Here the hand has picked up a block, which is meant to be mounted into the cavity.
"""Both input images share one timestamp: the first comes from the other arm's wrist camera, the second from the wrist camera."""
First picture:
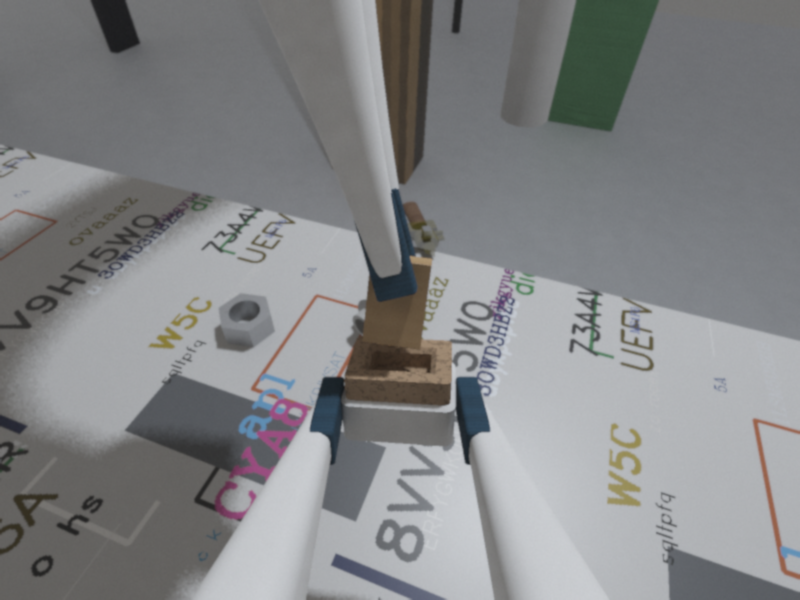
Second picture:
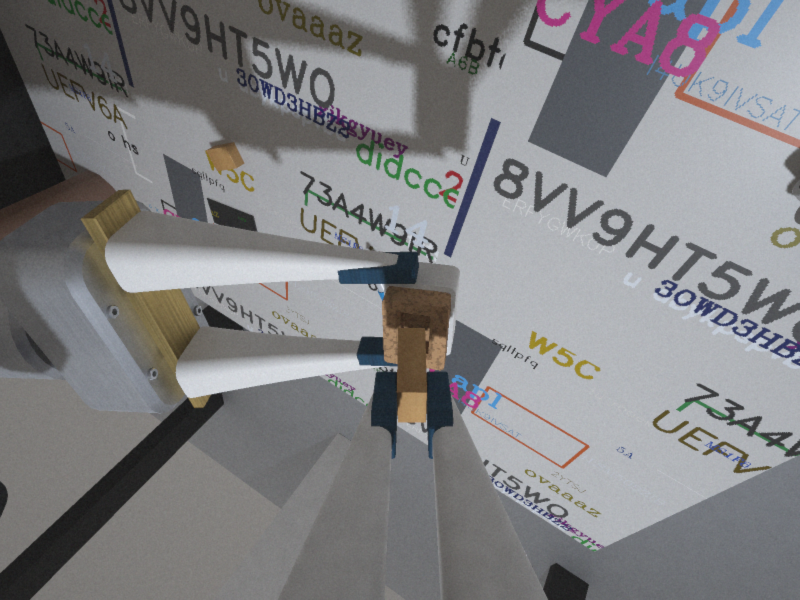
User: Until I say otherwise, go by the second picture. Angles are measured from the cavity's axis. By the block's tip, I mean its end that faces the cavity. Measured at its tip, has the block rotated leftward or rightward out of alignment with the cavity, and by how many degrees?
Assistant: Leftward, 12°
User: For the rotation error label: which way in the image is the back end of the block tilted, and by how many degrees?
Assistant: Right, 12°
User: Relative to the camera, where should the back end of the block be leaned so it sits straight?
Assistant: Toward the camera
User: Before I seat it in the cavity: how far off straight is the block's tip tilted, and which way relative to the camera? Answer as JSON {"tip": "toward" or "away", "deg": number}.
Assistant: {"tip": "toward", "deg": 4}
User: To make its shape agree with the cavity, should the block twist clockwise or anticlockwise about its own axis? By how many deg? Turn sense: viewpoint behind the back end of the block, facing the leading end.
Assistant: 0 degrees
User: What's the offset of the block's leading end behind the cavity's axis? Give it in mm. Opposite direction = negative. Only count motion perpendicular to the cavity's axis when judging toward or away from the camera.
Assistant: -2.5
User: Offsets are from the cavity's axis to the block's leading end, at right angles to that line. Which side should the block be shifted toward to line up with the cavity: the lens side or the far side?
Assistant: the far side
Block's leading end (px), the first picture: (392, 340)
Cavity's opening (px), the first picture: (400, 358)
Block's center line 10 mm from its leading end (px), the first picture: (396, 309)
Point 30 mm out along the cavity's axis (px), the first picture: (400, 270)
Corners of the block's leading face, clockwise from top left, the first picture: (367, 331), (421, 338), (420, 349), (362, 341)
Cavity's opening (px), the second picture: (414, 336)
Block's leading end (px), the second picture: (411, 344)
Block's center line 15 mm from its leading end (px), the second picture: (411, 379)
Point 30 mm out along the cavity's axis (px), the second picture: (396, 401)
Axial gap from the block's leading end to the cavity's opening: 6.3 mm
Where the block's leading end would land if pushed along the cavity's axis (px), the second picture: (415, 331)
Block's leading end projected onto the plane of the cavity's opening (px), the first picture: (393, 357)
